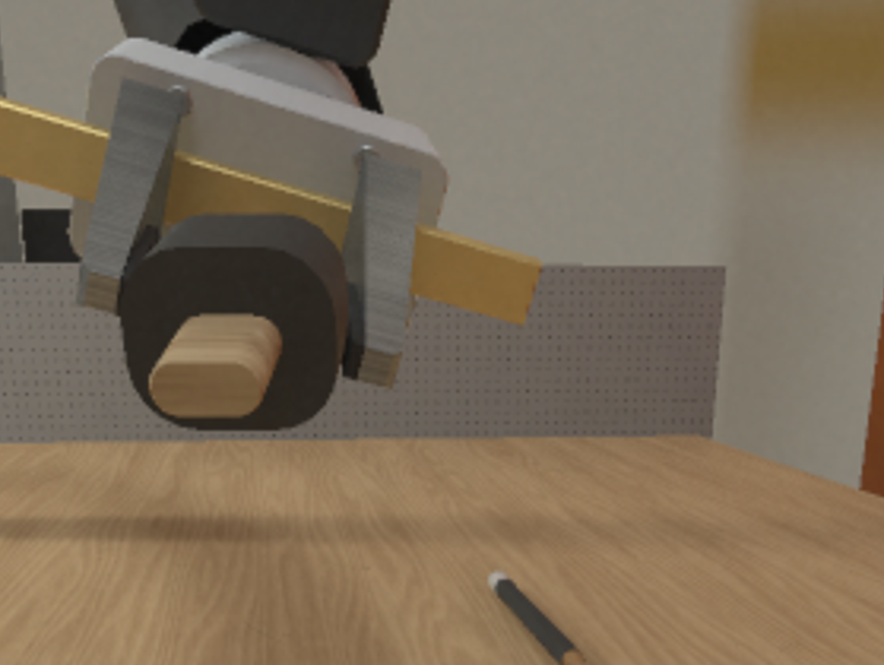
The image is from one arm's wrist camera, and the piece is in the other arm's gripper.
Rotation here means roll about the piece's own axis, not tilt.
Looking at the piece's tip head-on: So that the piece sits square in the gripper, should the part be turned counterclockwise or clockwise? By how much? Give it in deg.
Clockwise, 17°

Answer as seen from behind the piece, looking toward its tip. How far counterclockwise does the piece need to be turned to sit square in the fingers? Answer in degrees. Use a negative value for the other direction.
17

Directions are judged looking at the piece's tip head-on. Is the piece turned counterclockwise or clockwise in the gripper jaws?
Counterclockwise

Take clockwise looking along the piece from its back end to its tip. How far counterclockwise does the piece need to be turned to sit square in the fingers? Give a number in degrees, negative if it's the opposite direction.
17
